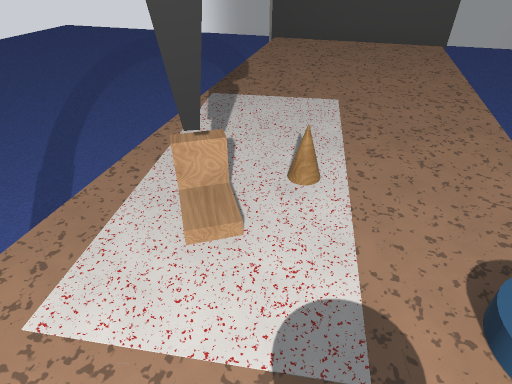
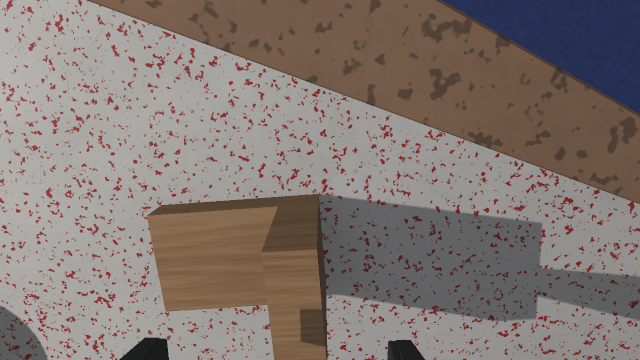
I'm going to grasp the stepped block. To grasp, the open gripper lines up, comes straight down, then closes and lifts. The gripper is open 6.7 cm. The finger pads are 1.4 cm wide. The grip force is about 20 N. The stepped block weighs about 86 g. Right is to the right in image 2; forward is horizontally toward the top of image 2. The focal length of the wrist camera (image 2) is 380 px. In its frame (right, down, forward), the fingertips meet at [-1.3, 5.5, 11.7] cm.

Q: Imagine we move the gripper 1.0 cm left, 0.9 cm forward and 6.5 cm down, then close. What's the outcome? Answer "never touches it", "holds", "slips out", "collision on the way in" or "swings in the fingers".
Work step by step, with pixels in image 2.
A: Open fingertips: [200, 243] and [343, 244]
Their height above the table: 3.3 cm
Way in: clear.
The fingers overlap it by 3.8 cm from their tips.
Width at the pads: 2.1 cm
Once gripped, the pads press on it about 5° from head-on.
Weight: about 86 g
Center of mass: [264, 263], 2.4 cm horizontally from the middle of where it's gripped
The pads can hold that.
Answer: holds
